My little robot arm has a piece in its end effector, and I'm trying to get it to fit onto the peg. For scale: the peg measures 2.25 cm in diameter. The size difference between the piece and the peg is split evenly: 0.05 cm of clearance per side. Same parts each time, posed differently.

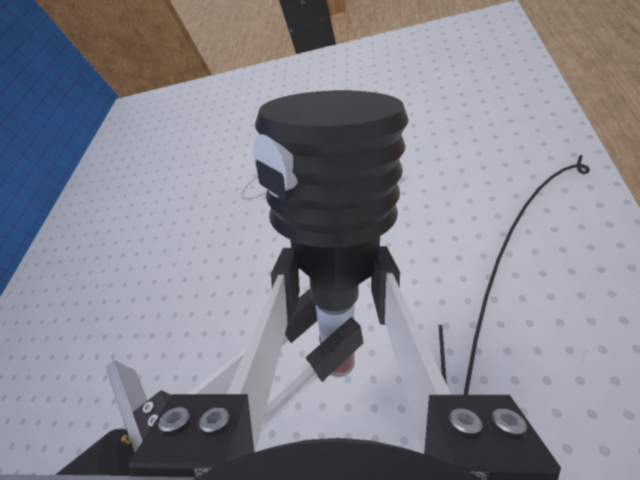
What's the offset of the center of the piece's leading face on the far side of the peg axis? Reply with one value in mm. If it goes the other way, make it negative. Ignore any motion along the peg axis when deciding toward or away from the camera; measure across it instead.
-0.2
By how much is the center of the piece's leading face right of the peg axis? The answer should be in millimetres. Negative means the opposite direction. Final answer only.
0.0
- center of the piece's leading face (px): (334, 293)
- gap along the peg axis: 4.5 mm

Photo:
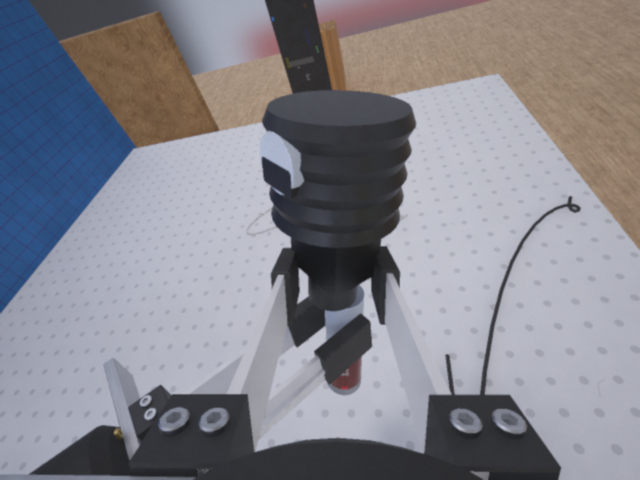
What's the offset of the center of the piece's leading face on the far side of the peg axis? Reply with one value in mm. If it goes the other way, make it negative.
-3.1
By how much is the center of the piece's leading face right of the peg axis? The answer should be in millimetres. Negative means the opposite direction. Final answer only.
-6.5
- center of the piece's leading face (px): (332, 293)
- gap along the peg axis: 3.2 mm

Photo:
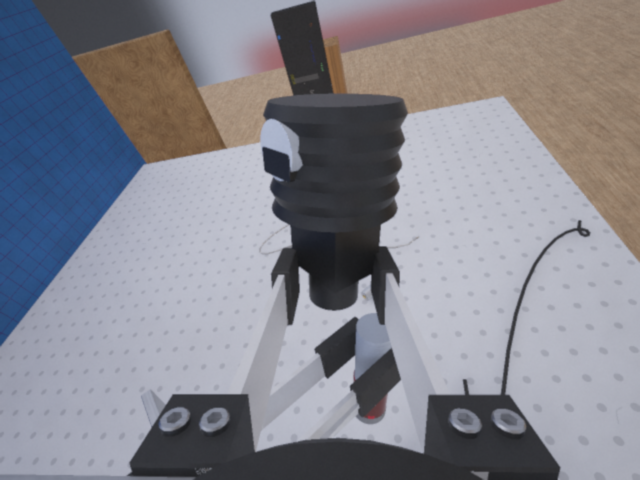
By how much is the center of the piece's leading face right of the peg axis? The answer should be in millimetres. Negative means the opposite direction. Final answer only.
-24.2
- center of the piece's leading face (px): (333, 294)
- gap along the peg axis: 24.7 mm

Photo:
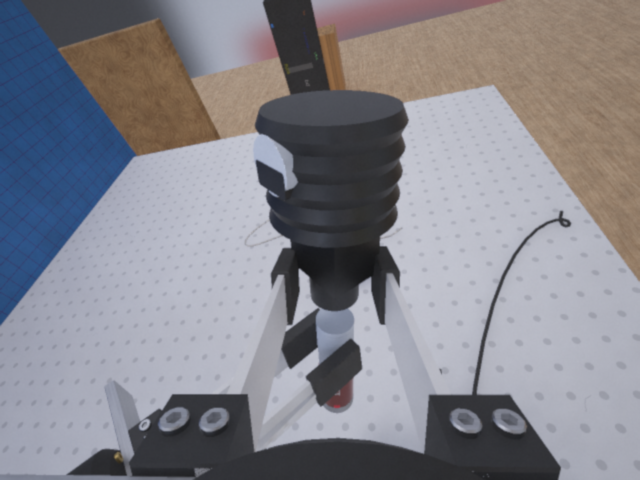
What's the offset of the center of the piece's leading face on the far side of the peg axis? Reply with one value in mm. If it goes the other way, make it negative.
0.0
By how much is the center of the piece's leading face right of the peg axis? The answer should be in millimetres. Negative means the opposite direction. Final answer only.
0.0
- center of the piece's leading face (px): (334, 293)
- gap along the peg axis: 20.8 mm

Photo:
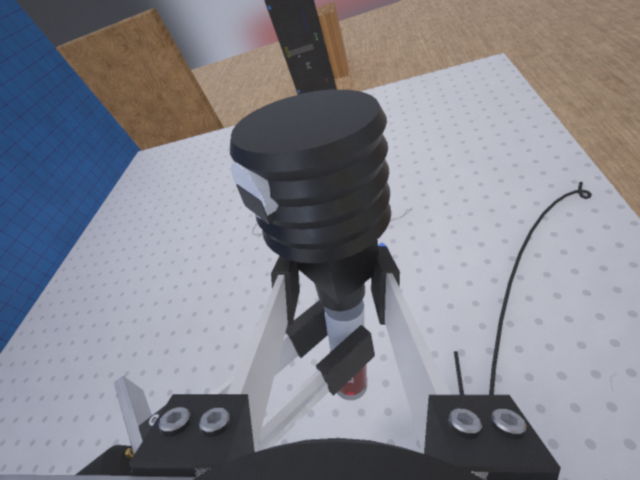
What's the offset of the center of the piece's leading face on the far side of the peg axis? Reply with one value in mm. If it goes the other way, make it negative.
2.6
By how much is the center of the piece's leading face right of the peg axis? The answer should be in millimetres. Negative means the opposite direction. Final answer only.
-0.7
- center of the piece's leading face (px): (341, 291)
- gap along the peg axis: 8.3 mm

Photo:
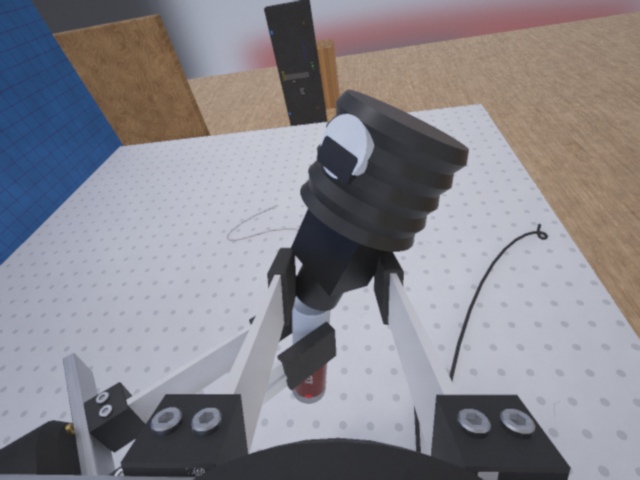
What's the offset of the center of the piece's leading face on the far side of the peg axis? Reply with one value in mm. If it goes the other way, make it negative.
-4.7
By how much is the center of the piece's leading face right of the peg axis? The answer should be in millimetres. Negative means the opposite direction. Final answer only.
1.9
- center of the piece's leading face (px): (315, 292)
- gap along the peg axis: 10.9 mm

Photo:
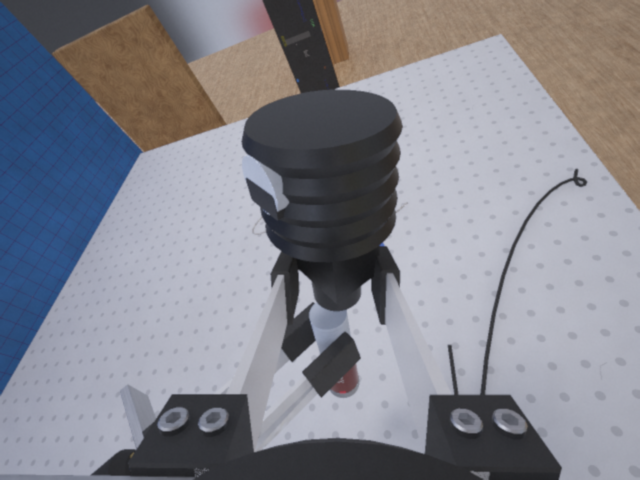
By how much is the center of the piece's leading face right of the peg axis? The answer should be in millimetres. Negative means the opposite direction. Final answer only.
7.7
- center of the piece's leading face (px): (337, 291)
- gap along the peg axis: 18.3 mm

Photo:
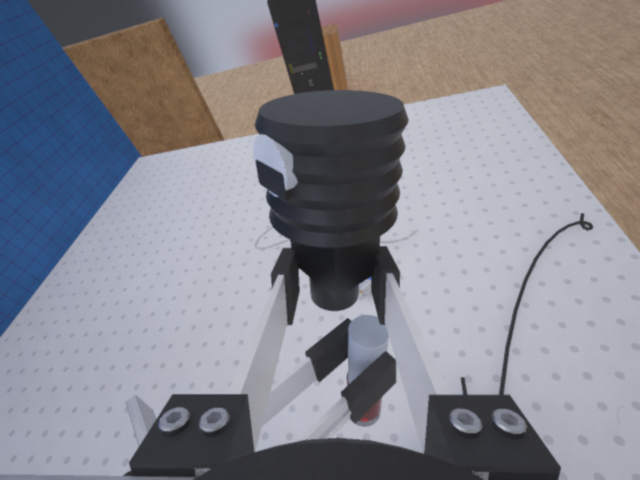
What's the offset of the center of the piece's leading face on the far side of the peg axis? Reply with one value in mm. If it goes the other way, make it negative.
8.3
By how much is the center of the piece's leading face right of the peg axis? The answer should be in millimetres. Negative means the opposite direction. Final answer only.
-19.2
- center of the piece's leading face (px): (334, 293)
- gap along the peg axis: 19.2 mm
